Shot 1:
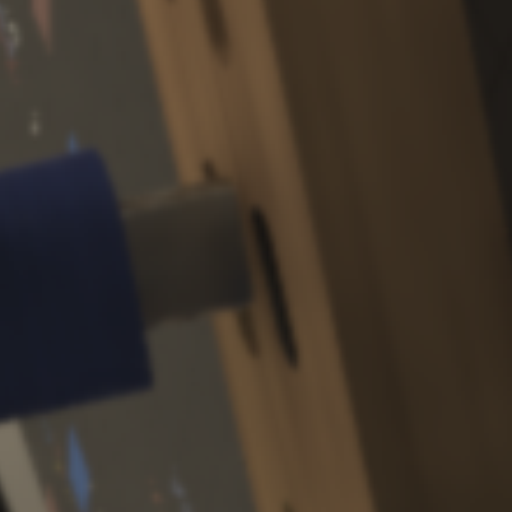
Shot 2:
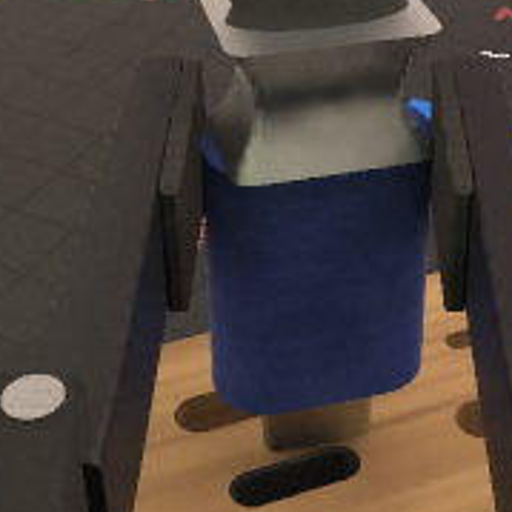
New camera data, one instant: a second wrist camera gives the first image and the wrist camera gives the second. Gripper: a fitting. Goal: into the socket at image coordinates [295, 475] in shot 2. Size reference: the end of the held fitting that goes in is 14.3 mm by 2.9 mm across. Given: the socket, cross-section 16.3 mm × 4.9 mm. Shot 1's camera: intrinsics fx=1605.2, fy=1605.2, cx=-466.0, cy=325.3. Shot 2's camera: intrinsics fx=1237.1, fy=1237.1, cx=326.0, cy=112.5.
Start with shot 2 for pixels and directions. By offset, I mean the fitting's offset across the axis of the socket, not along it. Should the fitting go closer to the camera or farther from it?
Closer

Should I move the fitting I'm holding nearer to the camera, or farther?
I should move it nearer.

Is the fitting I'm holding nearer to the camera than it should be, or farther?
It's farther than it should be.

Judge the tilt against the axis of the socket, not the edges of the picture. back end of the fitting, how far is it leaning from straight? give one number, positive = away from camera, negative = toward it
+2.0°

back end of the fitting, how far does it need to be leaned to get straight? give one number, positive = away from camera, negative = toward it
-2.0°

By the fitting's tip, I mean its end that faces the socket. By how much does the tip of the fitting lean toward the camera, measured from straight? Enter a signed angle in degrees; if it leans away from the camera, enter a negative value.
2.0°

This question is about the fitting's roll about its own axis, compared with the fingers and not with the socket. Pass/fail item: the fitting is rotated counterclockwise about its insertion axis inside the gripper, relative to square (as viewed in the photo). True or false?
True

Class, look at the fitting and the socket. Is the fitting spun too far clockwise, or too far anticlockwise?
clockwise

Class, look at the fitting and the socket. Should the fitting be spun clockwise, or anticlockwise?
anticlockwise

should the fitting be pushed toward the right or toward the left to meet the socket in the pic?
toward the left

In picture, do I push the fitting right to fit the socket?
No
